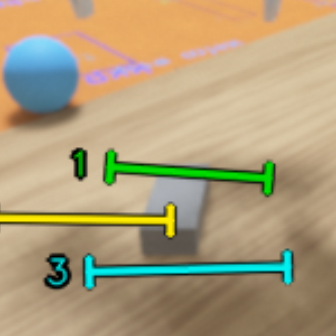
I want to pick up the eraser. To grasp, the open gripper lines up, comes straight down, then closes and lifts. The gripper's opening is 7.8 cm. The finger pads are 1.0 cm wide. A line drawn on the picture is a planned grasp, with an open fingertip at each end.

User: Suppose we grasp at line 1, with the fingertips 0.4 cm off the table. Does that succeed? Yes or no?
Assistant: No
